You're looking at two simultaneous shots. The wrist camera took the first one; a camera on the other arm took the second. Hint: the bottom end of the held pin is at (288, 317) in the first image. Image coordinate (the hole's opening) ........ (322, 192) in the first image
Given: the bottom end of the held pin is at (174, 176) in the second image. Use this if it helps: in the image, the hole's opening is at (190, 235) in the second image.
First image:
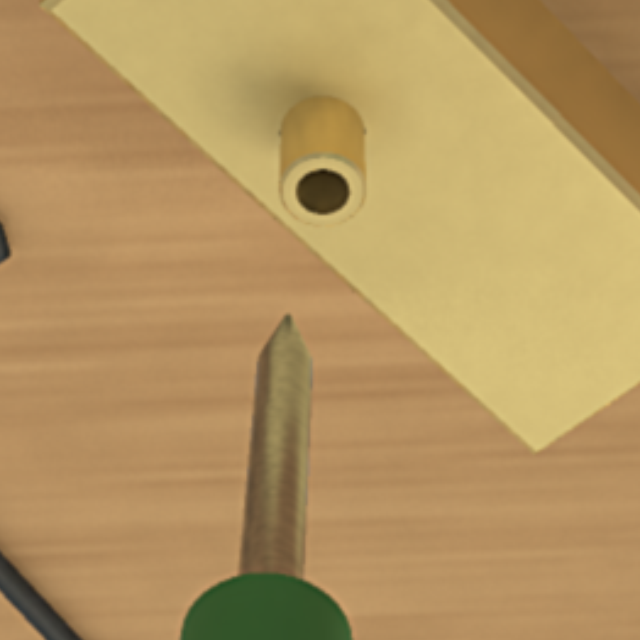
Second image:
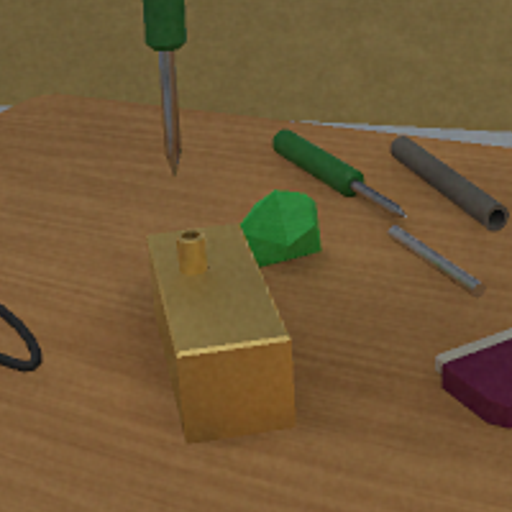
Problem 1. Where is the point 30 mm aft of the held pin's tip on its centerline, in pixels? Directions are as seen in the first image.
(272, 549)
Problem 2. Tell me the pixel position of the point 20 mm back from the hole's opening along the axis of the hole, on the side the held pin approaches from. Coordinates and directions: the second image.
(184, 171)
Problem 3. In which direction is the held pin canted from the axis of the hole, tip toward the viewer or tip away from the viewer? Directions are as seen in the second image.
toward
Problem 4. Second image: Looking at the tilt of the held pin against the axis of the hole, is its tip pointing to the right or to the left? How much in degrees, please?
left, 1°
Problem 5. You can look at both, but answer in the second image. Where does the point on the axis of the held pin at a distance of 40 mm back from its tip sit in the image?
(165, 38)
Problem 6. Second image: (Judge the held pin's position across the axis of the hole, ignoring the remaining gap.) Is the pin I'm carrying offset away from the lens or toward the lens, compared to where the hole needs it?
It's offset away from the lens.
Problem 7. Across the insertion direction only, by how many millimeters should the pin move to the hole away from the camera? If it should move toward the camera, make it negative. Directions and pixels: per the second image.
-1.2 mm
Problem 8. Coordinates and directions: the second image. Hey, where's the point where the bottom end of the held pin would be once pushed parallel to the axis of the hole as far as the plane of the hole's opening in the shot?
(180, 234)
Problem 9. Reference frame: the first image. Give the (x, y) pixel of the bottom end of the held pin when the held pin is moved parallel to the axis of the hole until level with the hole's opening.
(290, 199)
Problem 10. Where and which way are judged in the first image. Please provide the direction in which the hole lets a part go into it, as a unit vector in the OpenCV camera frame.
[0.00, -0.44, 0.90]
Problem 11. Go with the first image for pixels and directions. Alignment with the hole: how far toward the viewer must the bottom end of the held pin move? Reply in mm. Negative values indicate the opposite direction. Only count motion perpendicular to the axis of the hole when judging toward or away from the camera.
0.9
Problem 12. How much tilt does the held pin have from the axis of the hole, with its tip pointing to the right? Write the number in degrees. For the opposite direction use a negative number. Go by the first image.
1
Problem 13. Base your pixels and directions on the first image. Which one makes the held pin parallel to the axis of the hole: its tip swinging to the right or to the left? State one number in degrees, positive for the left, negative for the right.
1
